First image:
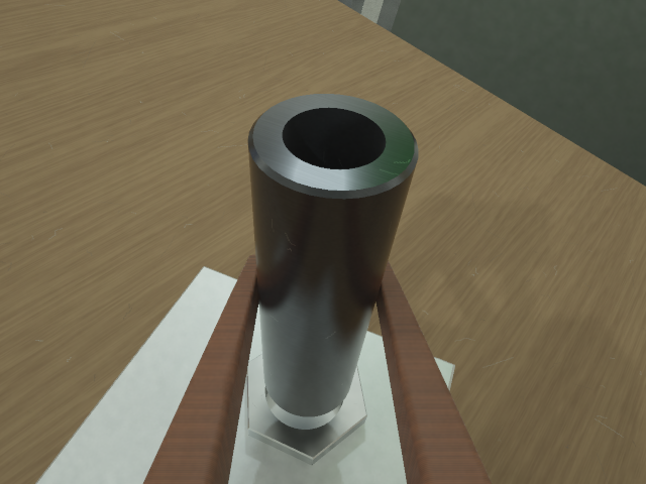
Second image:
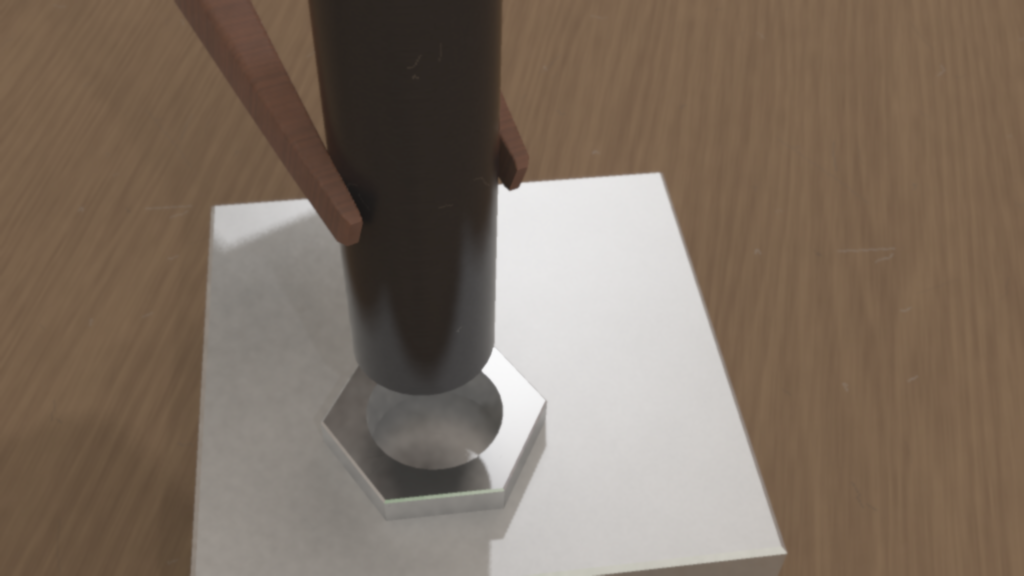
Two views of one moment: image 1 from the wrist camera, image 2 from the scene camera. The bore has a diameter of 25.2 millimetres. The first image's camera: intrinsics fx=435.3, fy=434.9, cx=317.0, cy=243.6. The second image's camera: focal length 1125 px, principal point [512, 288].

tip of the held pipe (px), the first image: [308, 372]
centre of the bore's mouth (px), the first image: [305, 388]
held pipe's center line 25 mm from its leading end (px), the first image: [313, 326]
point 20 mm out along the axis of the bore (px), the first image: [308, 359]
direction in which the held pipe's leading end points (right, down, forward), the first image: [-0.06, 0.66, 0.75]
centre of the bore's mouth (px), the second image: [435, 410]
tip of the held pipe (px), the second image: [423, 337]
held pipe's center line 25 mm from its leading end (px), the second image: [418, 237]
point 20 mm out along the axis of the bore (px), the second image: [432, 342]
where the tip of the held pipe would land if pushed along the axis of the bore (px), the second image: [426, 399]
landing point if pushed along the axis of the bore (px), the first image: [305, 397]
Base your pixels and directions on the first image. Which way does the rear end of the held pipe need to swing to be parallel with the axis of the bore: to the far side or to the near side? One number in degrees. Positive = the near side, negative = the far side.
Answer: 0
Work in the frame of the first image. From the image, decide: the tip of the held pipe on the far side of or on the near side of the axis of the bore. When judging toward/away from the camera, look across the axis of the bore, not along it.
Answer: near side
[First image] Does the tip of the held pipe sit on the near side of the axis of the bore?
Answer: yes
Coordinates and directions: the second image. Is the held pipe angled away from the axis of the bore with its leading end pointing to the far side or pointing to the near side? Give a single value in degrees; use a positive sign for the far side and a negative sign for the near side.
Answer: 0
